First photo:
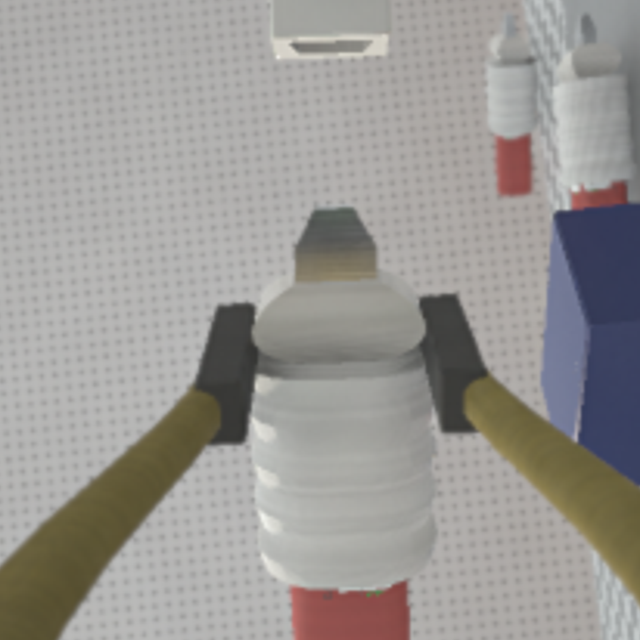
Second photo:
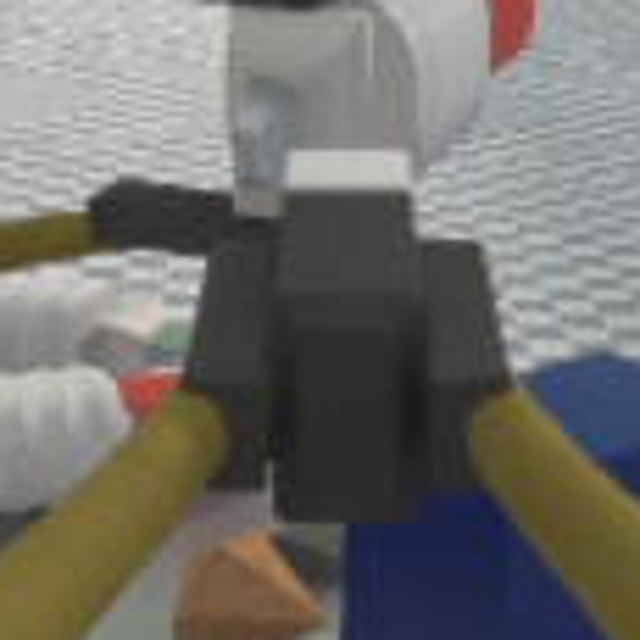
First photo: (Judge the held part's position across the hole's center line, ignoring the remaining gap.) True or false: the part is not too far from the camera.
True

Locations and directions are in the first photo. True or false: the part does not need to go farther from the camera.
False

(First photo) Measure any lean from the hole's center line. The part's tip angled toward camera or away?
toward

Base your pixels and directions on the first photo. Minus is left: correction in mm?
1 mm
